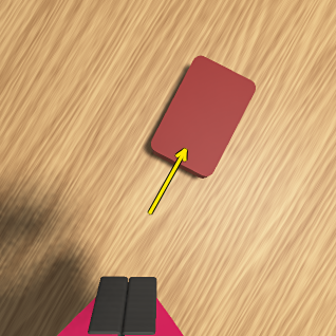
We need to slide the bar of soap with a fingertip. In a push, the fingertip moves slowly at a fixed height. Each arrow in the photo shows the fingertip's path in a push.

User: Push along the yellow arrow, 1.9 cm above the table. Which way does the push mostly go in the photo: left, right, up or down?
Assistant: up

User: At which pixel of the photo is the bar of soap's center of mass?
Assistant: (201, 119)

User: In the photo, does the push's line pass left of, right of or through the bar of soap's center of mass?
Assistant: Through it

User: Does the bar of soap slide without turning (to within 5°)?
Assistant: Yes
